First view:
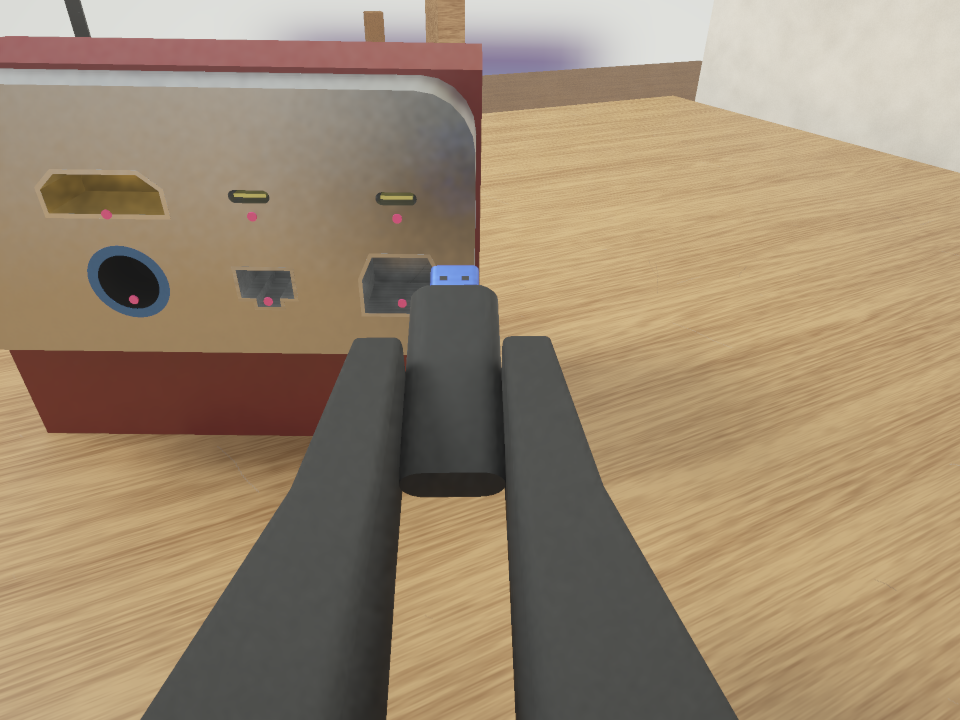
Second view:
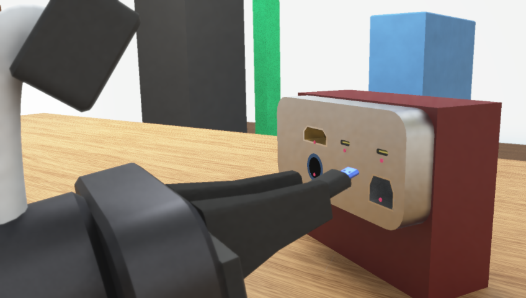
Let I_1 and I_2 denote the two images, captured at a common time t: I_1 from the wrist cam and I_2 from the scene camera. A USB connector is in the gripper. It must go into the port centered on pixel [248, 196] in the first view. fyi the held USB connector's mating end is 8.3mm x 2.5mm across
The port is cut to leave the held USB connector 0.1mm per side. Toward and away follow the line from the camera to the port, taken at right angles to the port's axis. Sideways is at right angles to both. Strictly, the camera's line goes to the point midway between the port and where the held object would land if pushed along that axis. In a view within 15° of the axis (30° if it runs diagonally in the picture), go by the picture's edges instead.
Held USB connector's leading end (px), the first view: x=454, y=269
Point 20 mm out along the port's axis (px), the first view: x=214, y=233
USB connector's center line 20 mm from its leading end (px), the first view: x=453, y=360
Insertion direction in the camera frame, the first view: [0.00, -0.55, 0.84]
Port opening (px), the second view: x=345, y=142
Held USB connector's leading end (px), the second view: x=353, y=170
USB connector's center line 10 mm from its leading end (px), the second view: x=336, y=180
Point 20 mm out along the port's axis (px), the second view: x=314, y=146
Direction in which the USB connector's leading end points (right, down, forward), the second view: [0.83, -0.42, 0.37]
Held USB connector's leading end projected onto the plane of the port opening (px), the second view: x=400, y=163
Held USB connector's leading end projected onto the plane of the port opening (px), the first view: x=459, y=214
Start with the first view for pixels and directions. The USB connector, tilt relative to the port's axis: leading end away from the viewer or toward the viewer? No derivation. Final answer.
Toward
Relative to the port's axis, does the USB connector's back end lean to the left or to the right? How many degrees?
10 degrees right
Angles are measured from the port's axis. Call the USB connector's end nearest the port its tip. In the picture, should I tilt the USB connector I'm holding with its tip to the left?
No
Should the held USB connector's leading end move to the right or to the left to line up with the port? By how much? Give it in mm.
39.3 mm left
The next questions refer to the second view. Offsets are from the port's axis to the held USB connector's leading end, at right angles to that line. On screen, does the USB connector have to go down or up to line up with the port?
Up
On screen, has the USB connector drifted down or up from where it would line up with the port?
Down
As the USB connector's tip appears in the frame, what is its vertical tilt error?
Tip tilted up
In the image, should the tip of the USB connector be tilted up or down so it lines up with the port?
down
